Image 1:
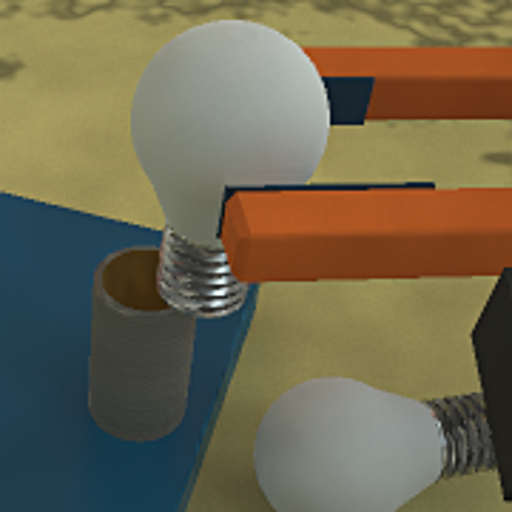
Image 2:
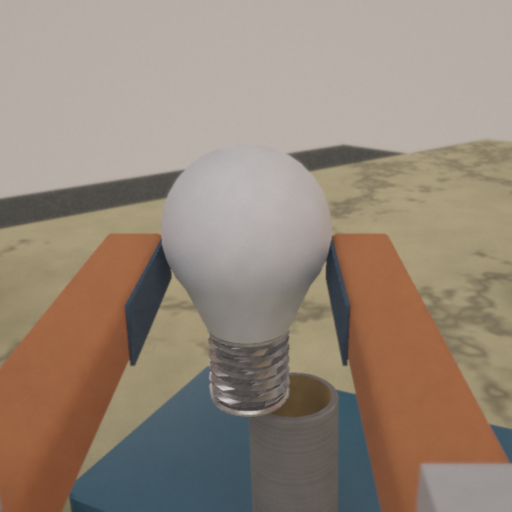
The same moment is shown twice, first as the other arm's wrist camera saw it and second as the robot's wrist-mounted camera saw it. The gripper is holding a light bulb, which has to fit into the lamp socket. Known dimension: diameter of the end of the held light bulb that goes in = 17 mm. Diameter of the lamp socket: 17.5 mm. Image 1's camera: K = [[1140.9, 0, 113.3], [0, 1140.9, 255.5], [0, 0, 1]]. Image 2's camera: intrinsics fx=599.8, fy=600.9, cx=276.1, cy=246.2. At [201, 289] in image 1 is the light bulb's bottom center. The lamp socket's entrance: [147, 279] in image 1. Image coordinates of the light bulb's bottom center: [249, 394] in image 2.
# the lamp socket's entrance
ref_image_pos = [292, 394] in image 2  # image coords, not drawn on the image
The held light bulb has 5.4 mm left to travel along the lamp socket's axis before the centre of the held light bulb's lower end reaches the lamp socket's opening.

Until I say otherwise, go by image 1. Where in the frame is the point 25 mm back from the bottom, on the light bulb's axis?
[219, 179]
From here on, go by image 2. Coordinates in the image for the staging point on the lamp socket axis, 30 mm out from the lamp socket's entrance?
[290, 270]
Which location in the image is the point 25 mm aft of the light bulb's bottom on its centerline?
[247, 286]
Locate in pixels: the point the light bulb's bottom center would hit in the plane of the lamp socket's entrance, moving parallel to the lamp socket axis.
[250, 417]
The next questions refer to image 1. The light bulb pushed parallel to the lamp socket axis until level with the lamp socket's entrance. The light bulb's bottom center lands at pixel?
[198, 310]
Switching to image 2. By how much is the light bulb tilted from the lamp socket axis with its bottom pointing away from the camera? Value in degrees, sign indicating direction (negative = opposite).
2
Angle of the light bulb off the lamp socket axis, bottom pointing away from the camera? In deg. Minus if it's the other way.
2
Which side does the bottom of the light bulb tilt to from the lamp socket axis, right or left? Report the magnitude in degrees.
1° left
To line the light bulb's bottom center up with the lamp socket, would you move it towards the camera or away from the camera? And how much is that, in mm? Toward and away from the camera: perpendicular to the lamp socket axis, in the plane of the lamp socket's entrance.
8 mm away
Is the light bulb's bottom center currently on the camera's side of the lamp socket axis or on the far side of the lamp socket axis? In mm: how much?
8 mm to the camera's side
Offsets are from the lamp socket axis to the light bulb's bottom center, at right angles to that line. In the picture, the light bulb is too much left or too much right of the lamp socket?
Too much left
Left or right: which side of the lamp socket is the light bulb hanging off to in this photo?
left
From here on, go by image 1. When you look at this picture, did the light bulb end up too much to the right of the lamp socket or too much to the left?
right
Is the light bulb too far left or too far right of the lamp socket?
right
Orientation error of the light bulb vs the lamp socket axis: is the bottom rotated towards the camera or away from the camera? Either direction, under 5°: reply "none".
none
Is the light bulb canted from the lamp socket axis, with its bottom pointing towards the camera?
Yes
